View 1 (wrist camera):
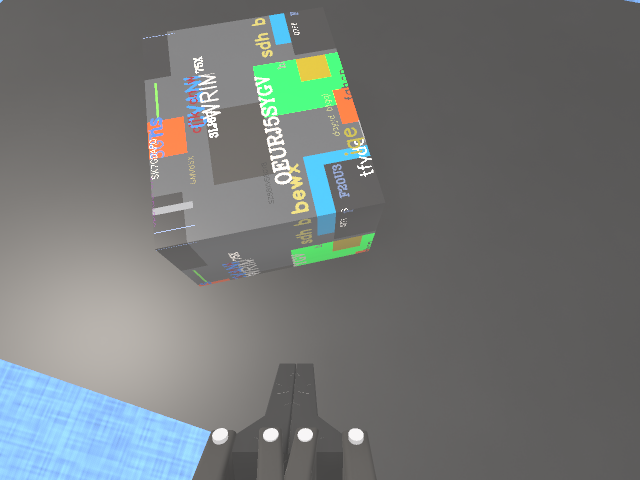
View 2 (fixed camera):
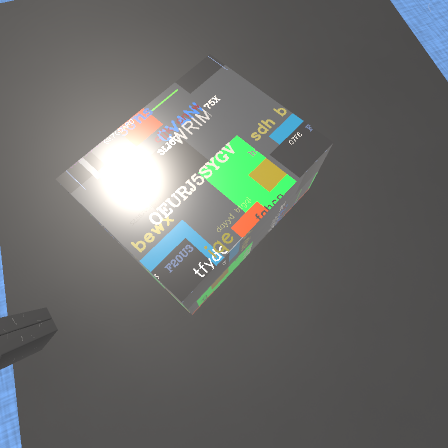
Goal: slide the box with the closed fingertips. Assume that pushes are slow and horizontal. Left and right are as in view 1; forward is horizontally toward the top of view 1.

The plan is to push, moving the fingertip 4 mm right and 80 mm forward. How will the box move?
It slides, and turns counterclockwise by about 10° (seen from above).
